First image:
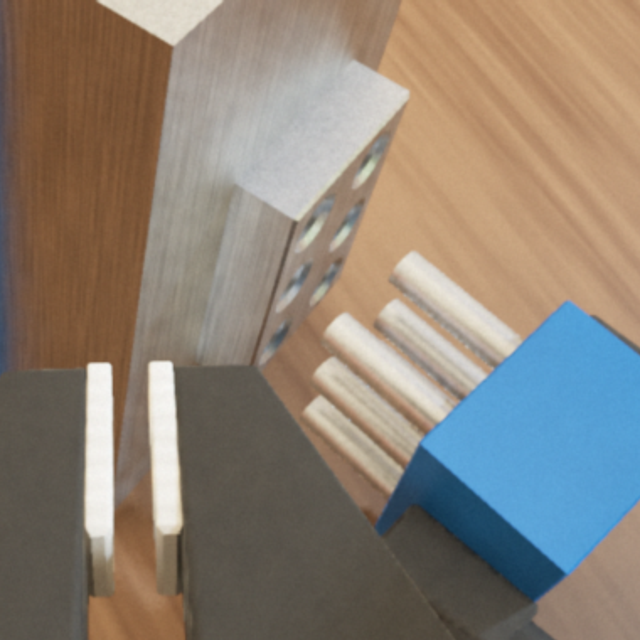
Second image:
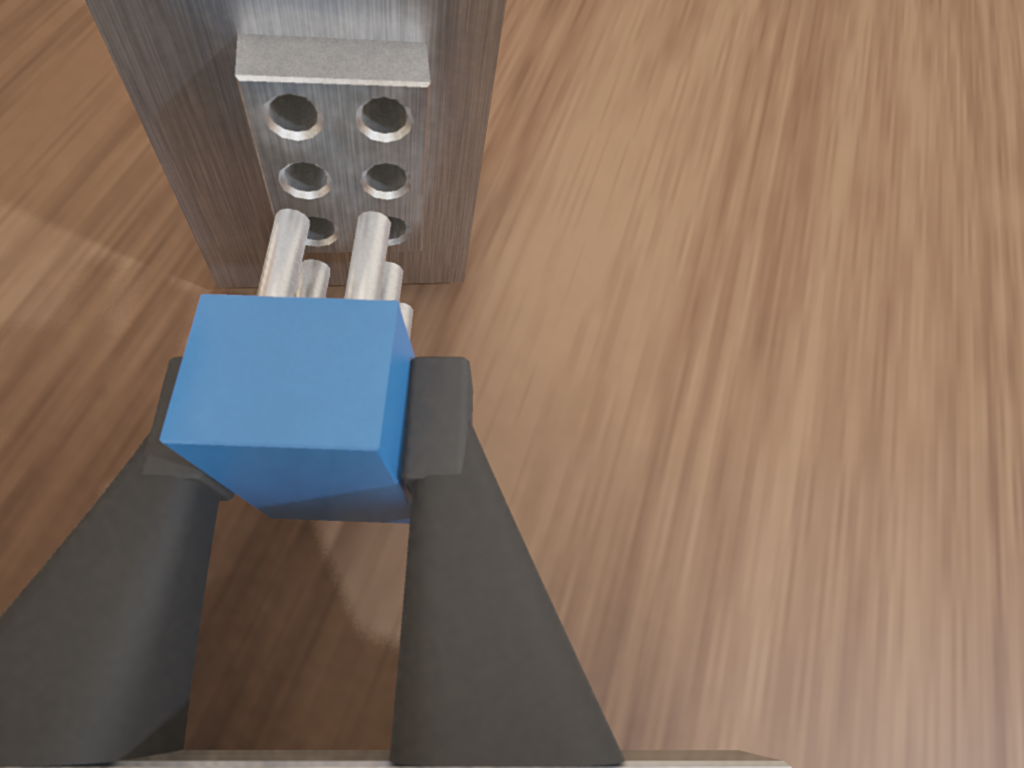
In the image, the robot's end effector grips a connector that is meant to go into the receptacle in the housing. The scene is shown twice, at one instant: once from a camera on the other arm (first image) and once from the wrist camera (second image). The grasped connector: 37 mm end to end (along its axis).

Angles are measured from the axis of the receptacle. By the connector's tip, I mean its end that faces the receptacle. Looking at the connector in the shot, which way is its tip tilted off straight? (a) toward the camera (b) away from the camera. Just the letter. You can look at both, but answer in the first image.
b

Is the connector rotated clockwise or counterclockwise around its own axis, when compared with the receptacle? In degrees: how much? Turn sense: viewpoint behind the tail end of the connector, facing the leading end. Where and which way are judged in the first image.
9 deg counterclockwise

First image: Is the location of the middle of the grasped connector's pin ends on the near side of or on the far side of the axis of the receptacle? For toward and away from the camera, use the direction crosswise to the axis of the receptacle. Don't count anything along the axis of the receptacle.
far side

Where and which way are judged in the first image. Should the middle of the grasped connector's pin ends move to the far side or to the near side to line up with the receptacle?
near side

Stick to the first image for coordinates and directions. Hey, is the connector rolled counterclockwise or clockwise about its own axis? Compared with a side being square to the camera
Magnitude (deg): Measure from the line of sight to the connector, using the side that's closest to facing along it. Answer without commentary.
25 deg clockwise
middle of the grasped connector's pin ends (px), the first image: (353, 341)
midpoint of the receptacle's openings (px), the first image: (321, 254)
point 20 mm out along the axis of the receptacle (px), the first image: (463, 343)
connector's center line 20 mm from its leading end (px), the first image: (474, 446)
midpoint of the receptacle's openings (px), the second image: (346, 181)
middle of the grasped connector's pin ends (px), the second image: (352, 269)
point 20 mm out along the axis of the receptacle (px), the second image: (350, 292)
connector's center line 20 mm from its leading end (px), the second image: (333, 379)
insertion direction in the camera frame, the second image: [-0.13, -0.91, 0.40]
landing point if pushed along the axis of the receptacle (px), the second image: (350, 229)
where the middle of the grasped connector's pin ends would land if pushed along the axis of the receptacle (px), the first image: (302, 308)
